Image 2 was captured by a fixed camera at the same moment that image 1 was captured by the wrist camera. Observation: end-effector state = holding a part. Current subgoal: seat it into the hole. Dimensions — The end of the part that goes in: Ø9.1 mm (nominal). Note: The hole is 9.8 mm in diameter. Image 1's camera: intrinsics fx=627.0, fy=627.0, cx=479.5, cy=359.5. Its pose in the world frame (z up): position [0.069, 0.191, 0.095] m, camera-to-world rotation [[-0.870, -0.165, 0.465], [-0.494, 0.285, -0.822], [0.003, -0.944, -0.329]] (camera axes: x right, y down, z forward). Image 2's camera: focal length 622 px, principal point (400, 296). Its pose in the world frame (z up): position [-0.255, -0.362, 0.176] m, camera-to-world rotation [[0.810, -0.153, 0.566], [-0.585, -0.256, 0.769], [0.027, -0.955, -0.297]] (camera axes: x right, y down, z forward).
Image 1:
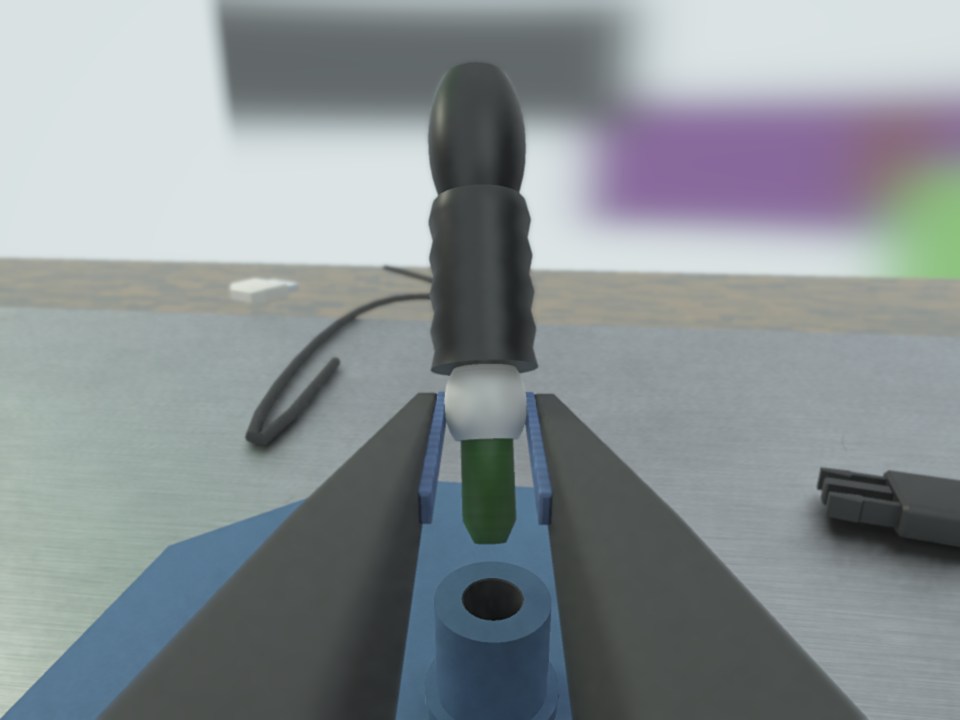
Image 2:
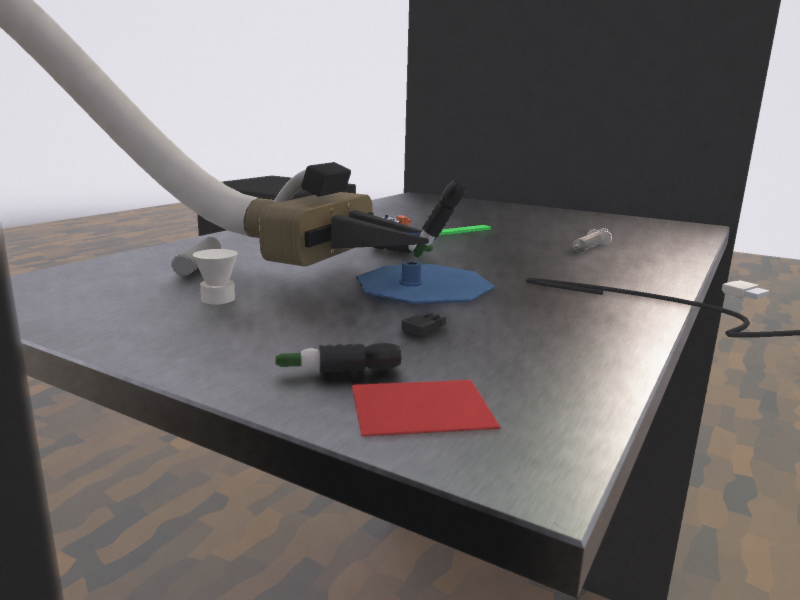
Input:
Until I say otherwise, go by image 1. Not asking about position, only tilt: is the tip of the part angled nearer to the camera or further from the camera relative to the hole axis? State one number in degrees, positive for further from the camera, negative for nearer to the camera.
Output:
-29
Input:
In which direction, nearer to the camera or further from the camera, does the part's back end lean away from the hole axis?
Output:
further
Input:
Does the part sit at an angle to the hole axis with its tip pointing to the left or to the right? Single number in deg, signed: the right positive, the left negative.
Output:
3
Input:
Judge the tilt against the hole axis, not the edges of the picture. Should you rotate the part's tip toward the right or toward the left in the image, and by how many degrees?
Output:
Toward the left, 3°
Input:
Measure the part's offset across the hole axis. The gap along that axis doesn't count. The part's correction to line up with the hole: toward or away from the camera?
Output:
Toward
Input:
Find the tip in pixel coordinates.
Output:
(490, 542)
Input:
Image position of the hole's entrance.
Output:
(492, 598)
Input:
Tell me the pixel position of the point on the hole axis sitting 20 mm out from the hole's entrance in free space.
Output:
(493, 492)
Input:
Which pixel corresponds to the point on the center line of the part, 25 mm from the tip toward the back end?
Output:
(485, 393)
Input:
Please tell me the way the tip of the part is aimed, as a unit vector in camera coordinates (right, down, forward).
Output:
[0.03, 0.98, -0.17]
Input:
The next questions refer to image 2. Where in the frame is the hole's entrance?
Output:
(411, 263)
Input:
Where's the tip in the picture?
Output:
(415, 255)
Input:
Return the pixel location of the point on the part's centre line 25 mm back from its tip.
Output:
(428, 235)
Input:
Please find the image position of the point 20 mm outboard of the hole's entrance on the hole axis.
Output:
(412, 243)
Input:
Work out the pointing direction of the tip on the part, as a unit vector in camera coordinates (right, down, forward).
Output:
[-0.48, 0.77, 0.42]
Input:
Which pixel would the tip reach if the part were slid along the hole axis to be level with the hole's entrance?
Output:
(415, 263)
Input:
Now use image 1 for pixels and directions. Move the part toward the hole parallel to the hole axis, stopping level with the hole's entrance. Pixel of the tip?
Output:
(489, 583)
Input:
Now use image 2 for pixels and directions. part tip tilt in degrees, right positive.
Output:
-27
